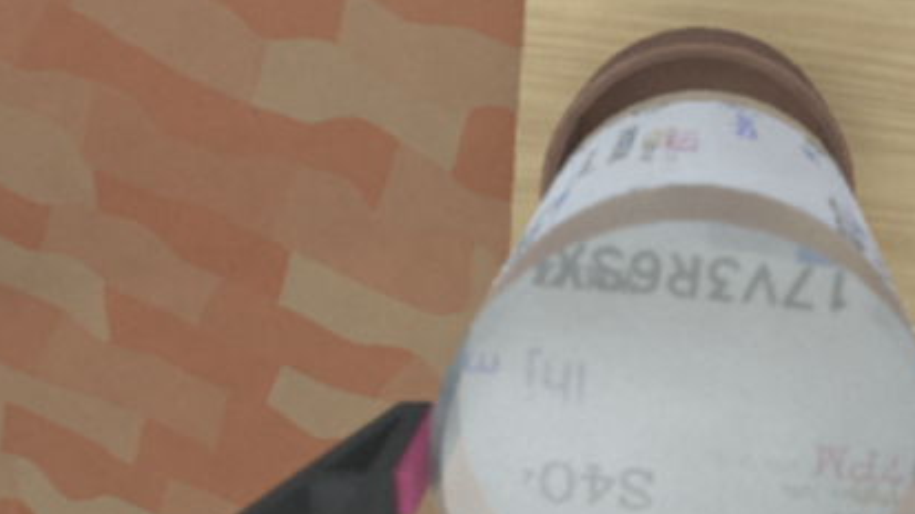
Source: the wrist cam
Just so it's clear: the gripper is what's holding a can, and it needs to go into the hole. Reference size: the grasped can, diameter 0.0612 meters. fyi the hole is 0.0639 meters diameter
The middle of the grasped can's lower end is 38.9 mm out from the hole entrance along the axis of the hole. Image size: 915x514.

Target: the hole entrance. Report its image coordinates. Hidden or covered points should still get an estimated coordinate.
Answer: [697, 198]
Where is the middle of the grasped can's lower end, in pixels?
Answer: [701, 245]
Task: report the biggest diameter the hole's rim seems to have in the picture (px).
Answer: 285 px
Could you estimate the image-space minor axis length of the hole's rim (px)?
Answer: 274 px
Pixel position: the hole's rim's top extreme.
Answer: [695, 57]
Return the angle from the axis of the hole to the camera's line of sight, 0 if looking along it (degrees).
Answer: 13°
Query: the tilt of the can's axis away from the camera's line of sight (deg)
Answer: 15°
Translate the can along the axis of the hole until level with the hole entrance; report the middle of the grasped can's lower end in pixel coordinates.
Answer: [702, 201]
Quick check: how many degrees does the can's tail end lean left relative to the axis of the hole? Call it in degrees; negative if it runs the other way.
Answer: 0
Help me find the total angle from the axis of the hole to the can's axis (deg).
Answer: 0°
